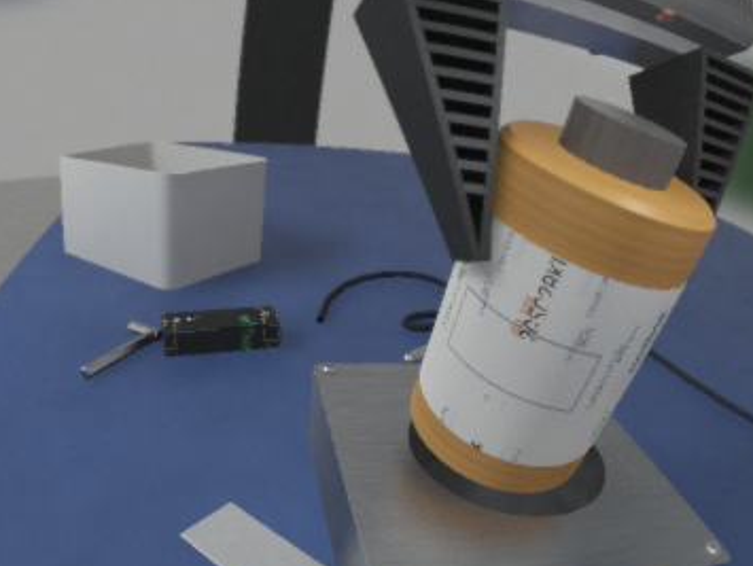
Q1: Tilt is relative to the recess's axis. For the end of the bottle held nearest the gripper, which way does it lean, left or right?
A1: right

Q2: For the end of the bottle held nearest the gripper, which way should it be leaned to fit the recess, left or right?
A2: left

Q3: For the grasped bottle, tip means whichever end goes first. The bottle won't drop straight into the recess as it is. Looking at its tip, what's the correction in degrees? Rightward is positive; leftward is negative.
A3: +8°

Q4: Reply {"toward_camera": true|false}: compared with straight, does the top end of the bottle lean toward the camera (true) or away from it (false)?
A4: {"toward_camera": true}

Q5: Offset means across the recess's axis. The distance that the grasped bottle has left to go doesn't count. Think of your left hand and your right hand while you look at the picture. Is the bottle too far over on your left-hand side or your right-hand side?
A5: It's too far over on the left-hand side.
